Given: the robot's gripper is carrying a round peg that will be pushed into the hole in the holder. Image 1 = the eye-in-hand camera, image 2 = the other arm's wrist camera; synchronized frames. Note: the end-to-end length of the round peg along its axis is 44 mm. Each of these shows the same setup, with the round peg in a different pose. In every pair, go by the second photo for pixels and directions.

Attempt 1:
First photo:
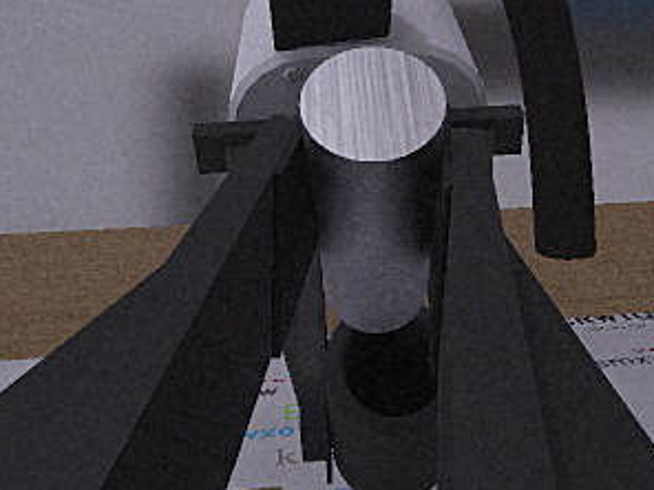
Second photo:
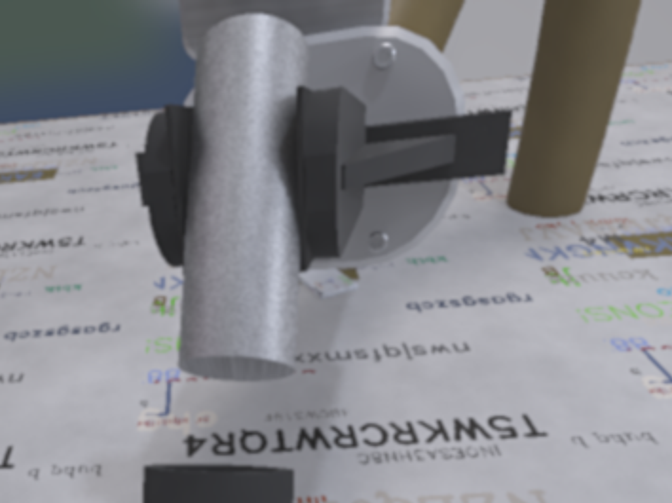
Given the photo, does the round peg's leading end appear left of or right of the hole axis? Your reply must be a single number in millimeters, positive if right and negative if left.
2.0
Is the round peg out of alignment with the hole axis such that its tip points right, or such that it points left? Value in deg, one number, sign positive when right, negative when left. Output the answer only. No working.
-1
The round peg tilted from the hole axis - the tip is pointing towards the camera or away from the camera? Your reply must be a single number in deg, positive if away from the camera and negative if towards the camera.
-6
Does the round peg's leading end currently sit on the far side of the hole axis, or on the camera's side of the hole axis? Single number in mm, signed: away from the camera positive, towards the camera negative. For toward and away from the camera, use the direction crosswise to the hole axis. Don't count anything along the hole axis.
-6.2
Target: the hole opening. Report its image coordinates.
(218, 467)
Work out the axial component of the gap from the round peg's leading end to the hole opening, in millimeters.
13.5 mm

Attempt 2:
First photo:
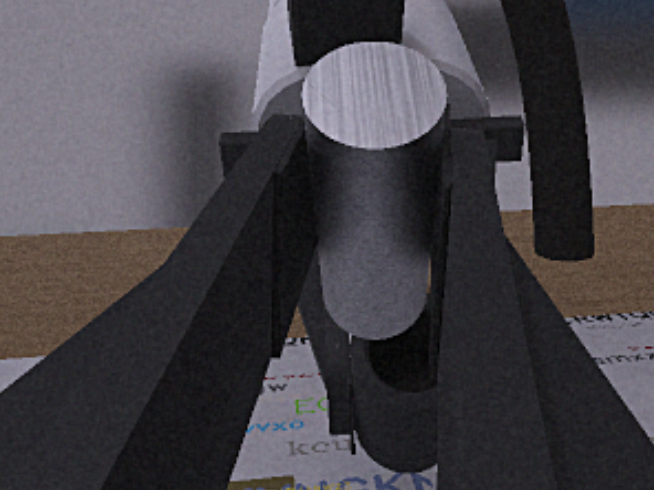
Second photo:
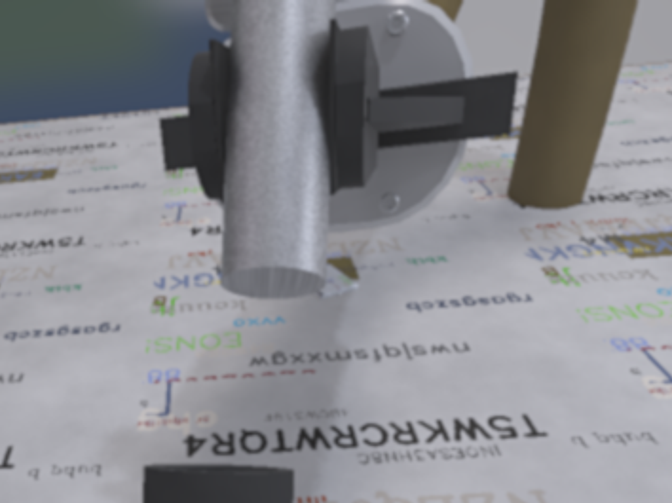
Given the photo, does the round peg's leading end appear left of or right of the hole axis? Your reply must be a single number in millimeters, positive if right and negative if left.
7.1
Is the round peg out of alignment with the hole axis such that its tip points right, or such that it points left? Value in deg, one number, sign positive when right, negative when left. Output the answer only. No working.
-1
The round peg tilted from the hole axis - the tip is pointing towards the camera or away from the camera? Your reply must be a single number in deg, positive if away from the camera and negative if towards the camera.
-3
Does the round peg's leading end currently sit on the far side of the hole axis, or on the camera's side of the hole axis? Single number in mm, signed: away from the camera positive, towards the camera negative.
4.1
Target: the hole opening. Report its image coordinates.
(218, 467)
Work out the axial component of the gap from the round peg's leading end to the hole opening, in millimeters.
27.4 mm

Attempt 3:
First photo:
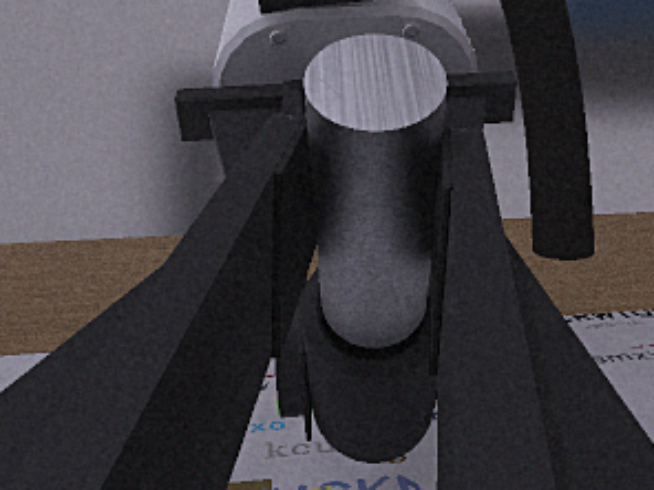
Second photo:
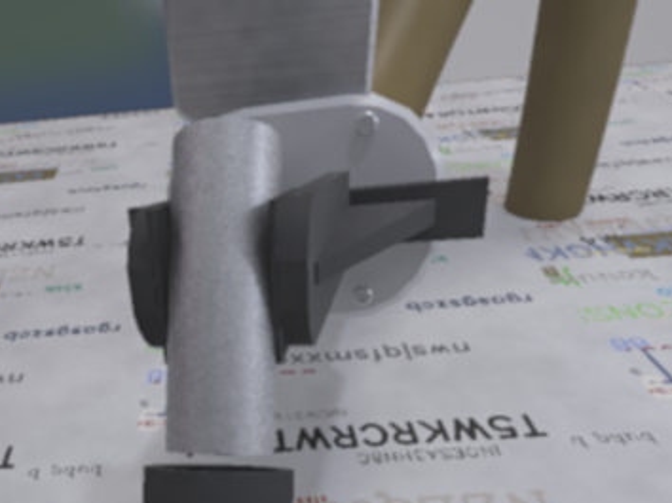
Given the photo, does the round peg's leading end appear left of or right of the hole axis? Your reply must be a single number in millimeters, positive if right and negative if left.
0.0
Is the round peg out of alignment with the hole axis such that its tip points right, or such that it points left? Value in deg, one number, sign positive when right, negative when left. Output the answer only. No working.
0
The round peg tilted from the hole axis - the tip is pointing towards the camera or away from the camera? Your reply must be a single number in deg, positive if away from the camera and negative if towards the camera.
0
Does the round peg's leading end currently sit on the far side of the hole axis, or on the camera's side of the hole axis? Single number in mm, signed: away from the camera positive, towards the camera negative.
-0.2
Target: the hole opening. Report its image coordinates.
(218, 467)
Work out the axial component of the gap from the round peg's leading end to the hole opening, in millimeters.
2.2 mm
